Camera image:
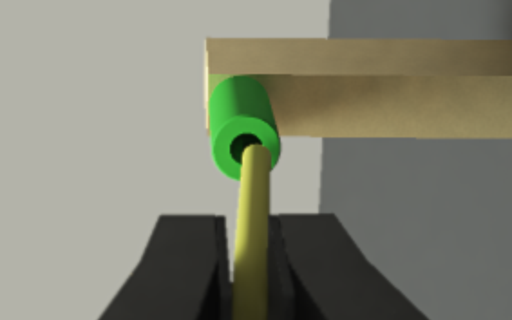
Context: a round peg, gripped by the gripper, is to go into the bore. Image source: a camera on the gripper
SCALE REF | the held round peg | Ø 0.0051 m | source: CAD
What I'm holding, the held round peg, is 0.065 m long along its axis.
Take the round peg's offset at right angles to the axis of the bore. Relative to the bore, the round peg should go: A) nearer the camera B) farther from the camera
A
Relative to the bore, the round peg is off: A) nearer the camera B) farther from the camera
B
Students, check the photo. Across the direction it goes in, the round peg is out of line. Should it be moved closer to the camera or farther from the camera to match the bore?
Closer
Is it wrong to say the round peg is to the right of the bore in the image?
No
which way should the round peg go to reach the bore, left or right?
left
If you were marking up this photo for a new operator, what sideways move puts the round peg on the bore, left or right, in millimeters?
Left, 1.6 mm
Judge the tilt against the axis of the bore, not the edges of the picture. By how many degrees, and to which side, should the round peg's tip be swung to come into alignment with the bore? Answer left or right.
5 degrees, left
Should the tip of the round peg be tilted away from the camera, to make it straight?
Yes
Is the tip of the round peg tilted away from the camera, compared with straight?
No
